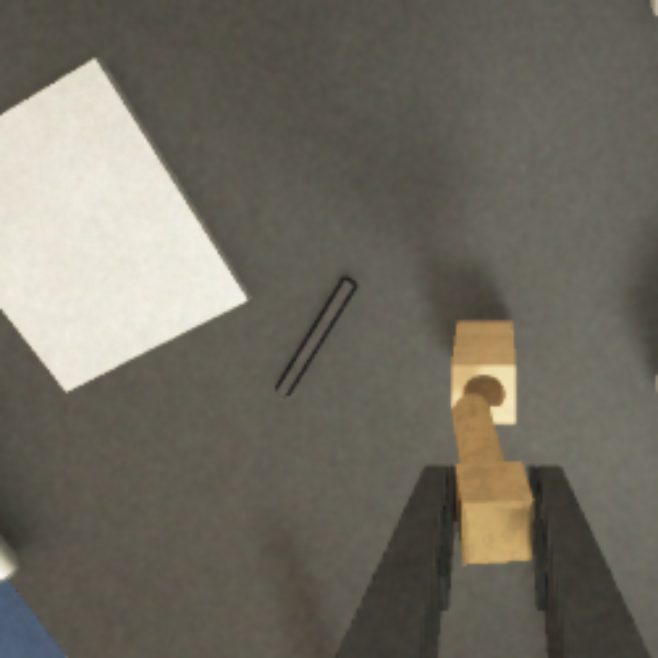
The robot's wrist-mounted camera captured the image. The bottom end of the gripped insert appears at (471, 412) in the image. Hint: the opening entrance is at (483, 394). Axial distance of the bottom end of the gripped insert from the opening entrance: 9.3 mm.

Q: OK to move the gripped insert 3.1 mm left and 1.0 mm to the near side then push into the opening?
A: Not yet. That move goes the wrong way. Tilt the gripped insert's rear end 6° left, pivoting on its tip. Shift the gripped insert 3.1 mm right and 1.0 mm to the near side. Then guide it straight in.
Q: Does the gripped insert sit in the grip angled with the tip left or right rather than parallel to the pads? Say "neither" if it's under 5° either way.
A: left
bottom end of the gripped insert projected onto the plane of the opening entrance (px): (472, 398)
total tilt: 6°
